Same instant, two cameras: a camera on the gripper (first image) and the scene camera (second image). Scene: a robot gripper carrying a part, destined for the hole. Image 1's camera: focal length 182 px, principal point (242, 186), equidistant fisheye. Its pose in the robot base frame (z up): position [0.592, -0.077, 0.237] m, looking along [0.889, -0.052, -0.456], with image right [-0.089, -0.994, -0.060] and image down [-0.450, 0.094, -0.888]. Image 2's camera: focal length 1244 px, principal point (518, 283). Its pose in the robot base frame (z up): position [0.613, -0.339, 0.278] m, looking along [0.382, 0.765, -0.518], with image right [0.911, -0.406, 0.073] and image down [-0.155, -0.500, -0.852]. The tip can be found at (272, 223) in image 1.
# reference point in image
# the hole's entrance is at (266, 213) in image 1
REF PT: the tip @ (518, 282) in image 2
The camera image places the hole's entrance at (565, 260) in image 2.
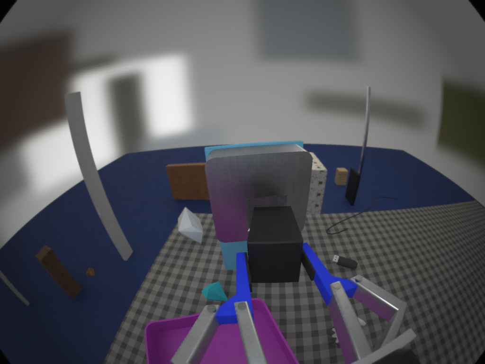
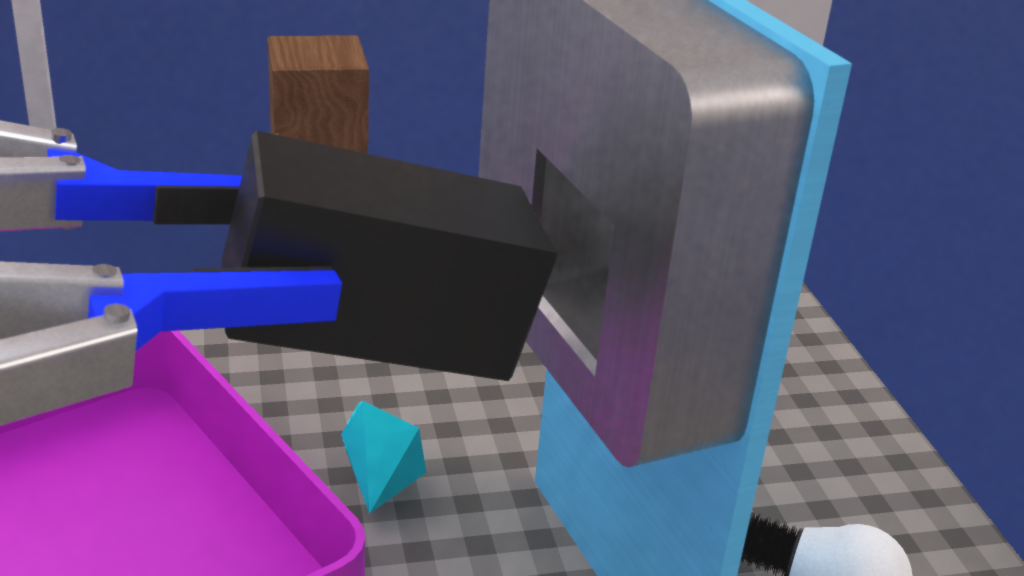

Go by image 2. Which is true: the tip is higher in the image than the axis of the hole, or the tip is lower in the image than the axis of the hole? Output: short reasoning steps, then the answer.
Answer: Tip at (518, 282), hole at (565, 260)
Gap along the axis ≈ 13.8 mm
Pushed straight in, it lands at (570, 273)
Its miss has a component of 13.5 px down in the image
Scale that way ≈ 4.1 px/mm
Offset = 13.5 / 4.1 = 3.3 mm
So: Lower
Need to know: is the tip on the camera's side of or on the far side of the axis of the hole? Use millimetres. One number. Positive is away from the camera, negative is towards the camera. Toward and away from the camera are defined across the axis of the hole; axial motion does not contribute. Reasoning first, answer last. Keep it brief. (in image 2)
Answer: Image 2: tip at (518, 282), hole at (565, 260)
Image 1: tip at (272, 223), hole at (266, 213)
Let g be the gap along the axis, d the offset away from image 2's camera, and s the offset downward in image 2
s ≈ 3.3 mm
In image 2 it looks 11.8 mm out along the axis: 0.91 g + 0.42 d = 11.8
In image 1 it looks 2.5 mm across the axis (right is positive): -0.95 d + 0.31 s = 2.5
Solving: g = 13.7 mm, d = -1.6 mm
So: -1.6
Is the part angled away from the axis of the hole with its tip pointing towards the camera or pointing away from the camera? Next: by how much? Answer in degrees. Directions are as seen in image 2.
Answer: Towards, 1°
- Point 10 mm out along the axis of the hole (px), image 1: (268, 219)
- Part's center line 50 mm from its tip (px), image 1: (274, 250)
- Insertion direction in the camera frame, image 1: [-0.09, -0.45, 0.89]
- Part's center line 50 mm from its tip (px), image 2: (313, 244)
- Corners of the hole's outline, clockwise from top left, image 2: (539, 158), (609, 229), (591, 365), (527, 287)
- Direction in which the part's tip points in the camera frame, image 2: [0.92, 0.17, 0.34]
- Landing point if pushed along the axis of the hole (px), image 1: (269, 214)
